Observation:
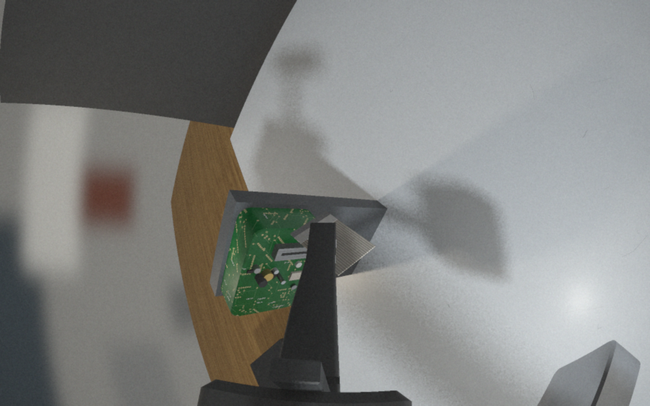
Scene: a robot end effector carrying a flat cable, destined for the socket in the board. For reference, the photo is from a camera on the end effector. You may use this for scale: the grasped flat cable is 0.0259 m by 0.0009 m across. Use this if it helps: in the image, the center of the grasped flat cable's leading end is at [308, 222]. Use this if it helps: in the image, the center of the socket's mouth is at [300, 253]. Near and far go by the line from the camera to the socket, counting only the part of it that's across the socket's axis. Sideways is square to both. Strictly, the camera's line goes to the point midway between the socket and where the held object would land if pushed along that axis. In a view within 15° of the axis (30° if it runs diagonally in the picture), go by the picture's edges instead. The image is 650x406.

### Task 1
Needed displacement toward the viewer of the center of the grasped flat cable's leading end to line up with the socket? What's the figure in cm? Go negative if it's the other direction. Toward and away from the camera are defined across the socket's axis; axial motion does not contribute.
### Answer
-1.98
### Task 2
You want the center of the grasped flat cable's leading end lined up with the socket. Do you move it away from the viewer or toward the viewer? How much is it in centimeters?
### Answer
Away, 1.98 cm
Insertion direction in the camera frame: [-0.55, -0.52, 0.66]
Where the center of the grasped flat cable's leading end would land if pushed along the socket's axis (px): [307, 220]
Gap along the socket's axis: 0.18 cm
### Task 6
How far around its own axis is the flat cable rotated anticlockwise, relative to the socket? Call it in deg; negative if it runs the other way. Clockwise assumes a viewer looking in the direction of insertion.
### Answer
+30.7
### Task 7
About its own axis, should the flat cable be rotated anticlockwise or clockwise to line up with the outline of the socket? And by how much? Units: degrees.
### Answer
Clockwise, 30.7°
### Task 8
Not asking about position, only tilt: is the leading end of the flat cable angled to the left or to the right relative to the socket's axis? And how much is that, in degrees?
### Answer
Left, 7.6°
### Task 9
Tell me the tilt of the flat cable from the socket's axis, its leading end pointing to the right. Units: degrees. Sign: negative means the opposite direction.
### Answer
-7.6
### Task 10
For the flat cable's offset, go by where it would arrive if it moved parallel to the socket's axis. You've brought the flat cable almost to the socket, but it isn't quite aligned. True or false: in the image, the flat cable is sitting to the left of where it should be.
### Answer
False
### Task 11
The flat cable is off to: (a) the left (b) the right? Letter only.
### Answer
b
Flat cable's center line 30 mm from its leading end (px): [345, 251]
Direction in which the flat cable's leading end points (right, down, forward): [-0.65, -0.44, 0.62]
